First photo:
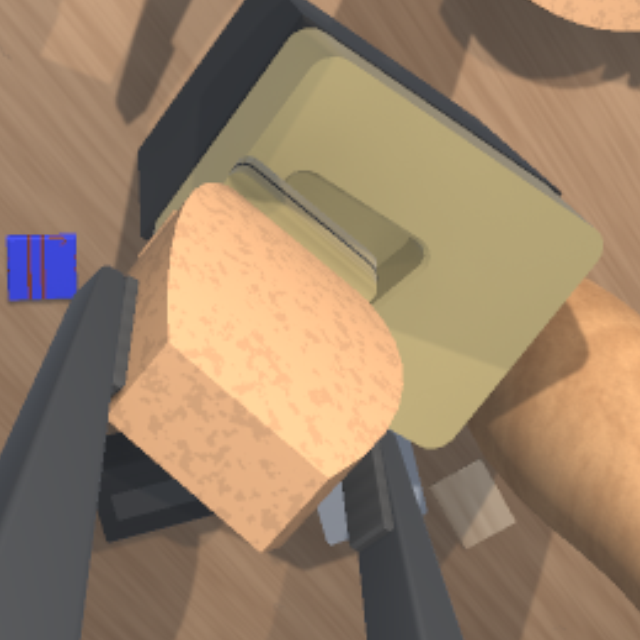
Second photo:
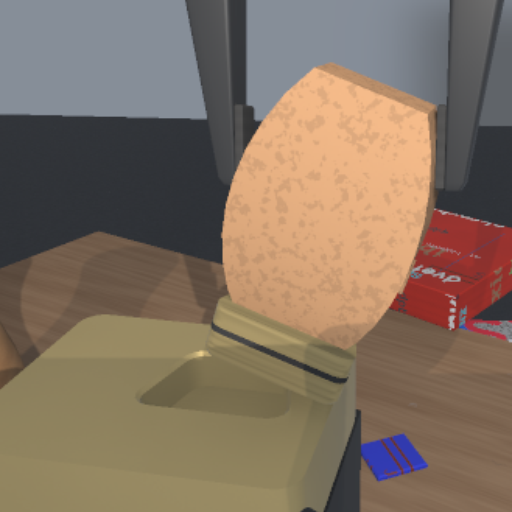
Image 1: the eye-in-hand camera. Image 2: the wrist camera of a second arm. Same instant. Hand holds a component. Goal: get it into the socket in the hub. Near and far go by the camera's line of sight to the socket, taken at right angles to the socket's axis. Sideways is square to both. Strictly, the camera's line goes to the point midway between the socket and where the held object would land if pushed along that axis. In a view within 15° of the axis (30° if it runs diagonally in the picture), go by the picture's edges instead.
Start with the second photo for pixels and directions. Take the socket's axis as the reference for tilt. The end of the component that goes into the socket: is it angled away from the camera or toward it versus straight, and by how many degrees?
Away from the camera, 4°
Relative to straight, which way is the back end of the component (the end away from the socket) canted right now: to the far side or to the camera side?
Camera side
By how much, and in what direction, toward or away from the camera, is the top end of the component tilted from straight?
4° toward the camera
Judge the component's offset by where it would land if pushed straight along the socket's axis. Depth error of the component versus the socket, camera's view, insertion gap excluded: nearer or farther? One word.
nearer
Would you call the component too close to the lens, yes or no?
Yes
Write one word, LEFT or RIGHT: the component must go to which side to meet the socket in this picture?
LEFT
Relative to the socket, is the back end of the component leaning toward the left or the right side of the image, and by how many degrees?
Toward the right side, 18 degrees
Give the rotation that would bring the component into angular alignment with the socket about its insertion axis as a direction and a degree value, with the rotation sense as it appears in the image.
anticlockwise 2 deg
